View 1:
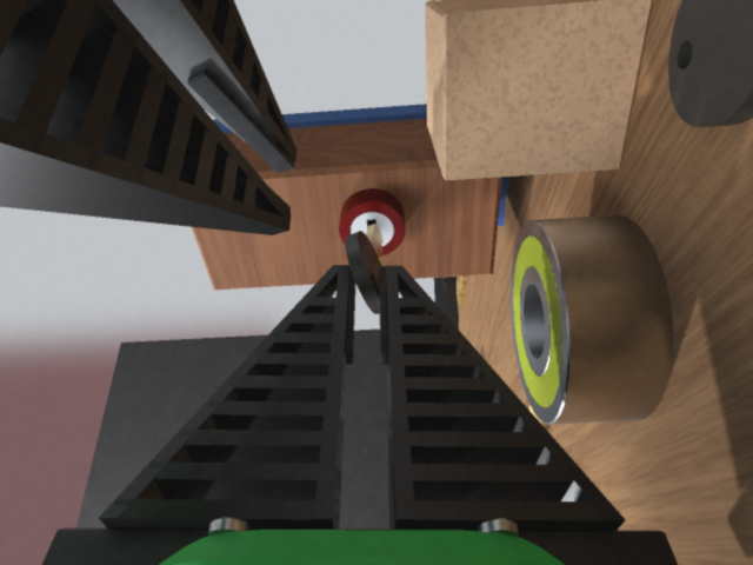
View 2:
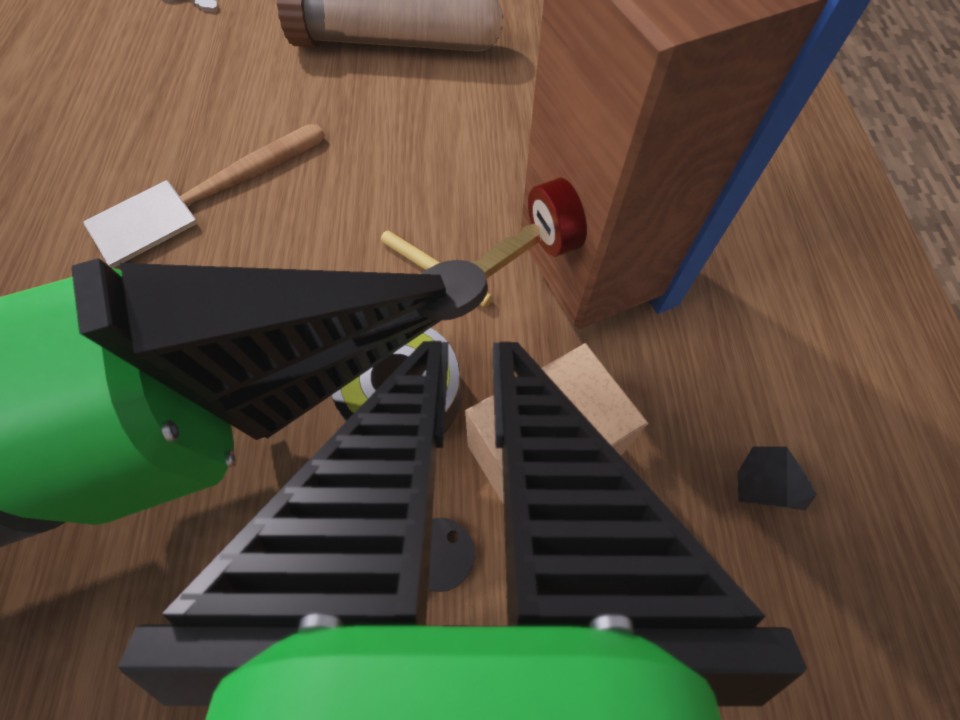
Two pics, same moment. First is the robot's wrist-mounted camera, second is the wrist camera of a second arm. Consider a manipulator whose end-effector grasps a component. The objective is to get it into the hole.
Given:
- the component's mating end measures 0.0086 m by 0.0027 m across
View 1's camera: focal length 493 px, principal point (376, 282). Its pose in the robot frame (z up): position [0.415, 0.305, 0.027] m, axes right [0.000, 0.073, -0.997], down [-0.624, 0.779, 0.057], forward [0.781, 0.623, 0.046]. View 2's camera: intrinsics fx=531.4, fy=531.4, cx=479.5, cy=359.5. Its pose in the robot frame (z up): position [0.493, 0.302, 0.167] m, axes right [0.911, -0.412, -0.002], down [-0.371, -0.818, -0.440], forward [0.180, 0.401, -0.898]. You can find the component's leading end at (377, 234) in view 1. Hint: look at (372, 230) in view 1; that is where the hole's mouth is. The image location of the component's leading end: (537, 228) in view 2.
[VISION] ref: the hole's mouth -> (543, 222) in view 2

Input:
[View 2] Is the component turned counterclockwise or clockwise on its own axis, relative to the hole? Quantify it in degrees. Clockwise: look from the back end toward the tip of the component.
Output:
20° counterclockwise

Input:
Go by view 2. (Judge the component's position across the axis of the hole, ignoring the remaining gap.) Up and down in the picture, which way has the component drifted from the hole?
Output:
Down

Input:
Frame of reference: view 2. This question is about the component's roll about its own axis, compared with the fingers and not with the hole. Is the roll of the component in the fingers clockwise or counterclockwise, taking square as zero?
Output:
Counterclockwise

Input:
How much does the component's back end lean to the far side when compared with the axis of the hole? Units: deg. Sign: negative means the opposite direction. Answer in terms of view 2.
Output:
-12

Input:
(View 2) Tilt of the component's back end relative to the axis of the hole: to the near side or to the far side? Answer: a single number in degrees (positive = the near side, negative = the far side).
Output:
12

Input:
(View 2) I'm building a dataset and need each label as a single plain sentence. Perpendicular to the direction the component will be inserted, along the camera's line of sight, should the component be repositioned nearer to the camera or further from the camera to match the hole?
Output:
It should be repositioned nearer to the camera.

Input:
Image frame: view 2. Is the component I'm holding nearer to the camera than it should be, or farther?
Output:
It's farther than it should be.
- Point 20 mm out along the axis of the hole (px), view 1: (371, 265)
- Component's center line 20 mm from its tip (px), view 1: (373, 252)
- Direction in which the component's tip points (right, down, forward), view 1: [0.06, -0.37, 0.93]
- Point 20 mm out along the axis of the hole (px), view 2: (486, 243)
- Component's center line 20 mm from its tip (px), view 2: (490, 260)
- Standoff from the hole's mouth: 2 mm
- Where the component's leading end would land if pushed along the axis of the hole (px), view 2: (543, 226)
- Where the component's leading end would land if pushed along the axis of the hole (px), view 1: (377, 230)

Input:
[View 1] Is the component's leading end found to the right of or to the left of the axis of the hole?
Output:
Right

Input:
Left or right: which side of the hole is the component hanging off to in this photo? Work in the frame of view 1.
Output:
right
